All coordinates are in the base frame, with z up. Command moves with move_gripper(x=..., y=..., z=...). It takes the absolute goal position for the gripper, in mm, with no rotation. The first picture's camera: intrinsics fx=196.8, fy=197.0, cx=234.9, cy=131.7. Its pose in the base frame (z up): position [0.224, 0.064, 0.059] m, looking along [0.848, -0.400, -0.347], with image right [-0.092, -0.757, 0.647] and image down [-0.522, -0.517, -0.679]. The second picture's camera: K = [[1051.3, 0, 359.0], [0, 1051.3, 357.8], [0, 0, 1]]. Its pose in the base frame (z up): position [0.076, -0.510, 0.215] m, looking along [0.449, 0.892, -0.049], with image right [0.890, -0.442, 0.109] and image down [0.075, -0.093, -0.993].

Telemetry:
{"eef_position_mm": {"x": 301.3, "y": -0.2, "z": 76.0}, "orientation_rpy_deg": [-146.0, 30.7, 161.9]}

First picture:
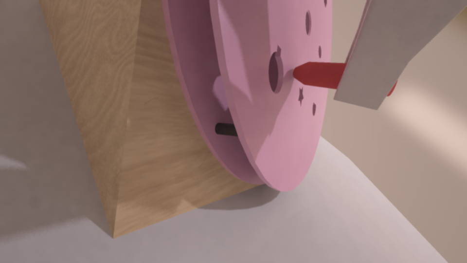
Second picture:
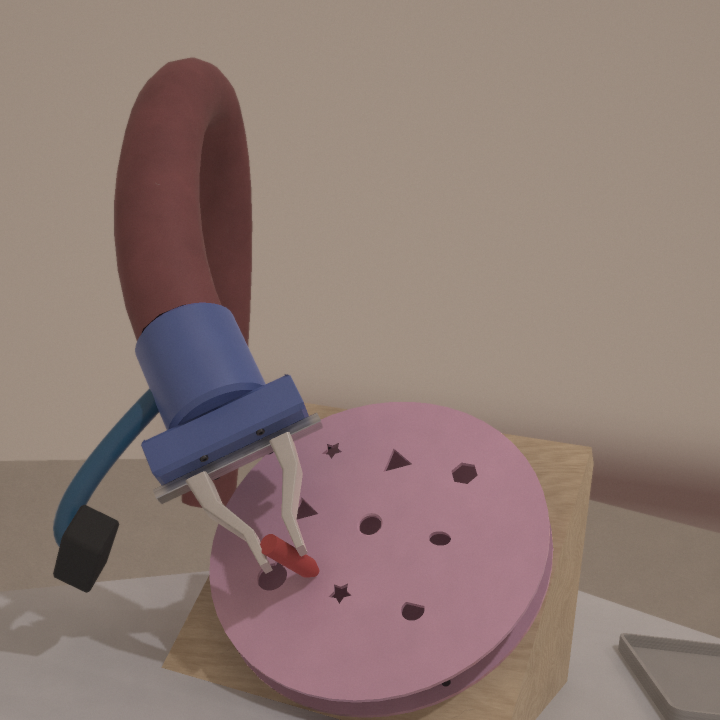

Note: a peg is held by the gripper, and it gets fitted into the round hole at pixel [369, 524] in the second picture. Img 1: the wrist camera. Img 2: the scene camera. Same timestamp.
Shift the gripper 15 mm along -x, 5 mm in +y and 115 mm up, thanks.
move_gripper(x=286.3, y=4.8, z=191.0)
